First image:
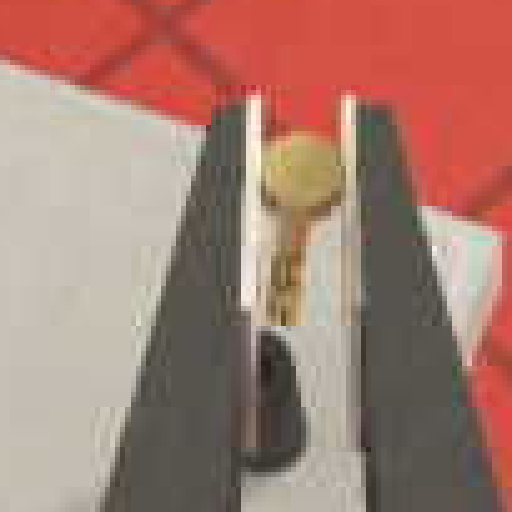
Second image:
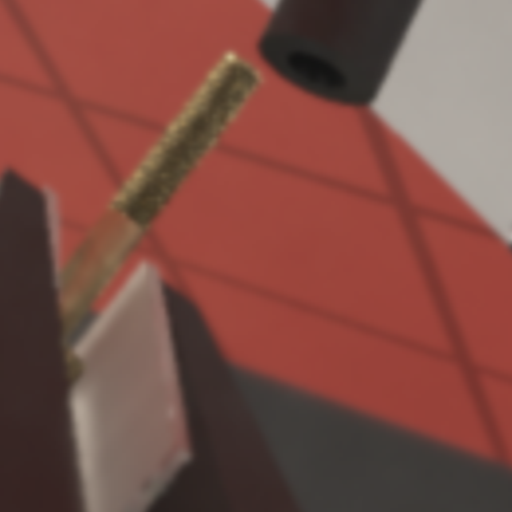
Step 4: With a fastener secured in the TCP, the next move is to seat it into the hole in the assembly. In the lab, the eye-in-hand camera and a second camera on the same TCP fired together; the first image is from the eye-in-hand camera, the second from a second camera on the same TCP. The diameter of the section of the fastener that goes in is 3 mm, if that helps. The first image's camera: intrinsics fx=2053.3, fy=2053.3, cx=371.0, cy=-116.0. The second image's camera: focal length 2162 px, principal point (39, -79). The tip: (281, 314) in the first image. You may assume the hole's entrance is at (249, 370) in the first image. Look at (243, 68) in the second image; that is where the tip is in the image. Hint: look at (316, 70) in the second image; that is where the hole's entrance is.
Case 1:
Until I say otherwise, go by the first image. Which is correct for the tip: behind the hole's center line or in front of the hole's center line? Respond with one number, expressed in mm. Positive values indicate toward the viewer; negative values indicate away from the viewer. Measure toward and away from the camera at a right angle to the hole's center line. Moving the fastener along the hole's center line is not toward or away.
-4.2
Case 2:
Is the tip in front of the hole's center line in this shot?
no
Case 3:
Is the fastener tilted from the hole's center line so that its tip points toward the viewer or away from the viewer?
toward
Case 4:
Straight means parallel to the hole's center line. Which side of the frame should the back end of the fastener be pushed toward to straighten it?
Left
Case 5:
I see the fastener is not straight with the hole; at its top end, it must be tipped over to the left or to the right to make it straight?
It must be tipped to the left.
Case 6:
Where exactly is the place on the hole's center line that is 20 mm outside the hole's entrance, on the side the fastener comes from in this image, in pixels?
(224, 276)
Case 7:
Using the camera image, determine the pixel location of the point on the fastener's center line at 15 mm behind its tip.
(293, 228)
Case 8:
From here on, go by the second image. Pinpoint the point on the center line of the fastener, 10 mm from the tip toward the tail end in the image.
(151, 188)
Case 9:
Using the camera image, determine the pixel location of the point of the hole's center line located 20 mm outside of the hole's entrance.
(178, 354)
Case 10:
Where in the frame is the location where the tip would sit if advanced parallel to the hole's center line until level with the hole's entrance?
(245, 63)
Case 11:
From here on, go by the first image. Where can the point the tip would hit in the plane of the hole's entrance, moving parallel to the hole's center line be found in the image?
(282, 316)
